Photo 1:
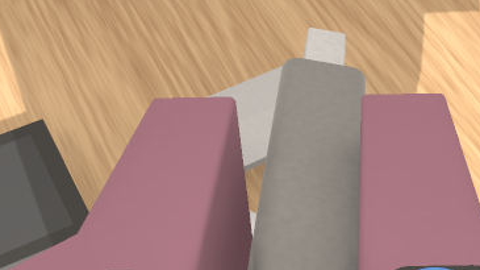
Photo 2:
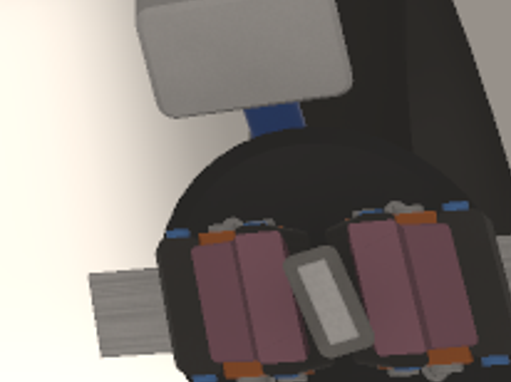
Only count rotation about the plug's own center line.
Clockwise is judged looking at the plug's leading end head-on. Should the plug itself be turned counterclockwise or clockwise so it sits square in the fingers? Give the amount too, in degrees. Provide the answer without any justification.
Clockwise, 12°

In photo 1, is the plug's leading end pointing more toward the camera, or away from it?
Away

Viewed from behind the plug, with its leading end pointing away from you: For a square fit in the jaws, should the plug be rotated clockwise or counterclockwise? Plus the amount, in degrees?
Counterclockwise, 12°

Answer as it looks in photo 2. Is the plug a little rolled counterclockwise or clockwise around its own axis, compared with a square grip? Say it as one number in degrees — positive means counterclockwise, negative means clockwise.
12

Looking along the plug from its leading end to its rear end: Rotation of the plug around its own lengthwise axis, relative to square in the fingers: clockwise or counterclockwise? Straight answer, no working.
Counterclockwise
